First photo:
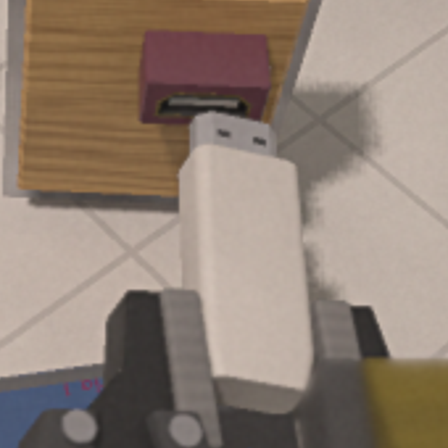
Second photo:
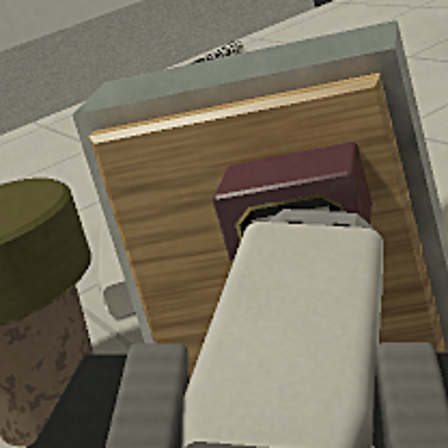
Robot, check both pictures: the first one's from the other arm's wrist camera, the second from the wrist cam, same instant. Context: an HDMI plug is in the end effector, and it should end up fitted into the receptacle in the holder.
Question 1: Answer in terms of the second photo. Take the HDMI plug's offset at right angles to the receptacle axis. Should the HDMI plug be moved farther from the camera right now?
Yes
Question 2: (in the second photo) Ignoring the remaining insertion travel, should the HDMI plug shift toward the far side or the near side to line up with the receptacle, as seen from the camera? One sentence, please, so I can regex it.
It should shift toward the far side.
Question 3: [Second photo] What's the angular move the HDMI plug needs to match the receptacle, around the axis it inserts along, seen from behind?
15 degrees counterclockwise
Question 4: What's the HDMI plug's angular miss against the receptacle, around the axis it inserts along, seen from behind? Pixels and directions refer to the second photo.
15 degrees clockwise
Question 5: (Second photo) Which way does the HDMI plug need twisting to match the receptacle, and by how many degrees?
Counterclockwise, 15°
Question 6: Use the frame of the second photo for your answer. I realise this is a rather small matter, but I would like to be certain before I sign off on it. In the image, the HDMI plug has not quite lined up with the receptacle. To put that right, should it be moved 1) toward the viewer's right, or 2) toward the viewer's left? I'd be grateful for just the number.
2
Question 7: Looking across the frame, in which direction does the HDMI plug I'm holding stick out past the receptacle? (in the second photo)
To the right.
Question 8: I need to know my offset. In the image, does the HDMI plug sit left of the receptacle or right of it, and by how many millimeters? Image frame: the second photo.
Right of it, 4 mm
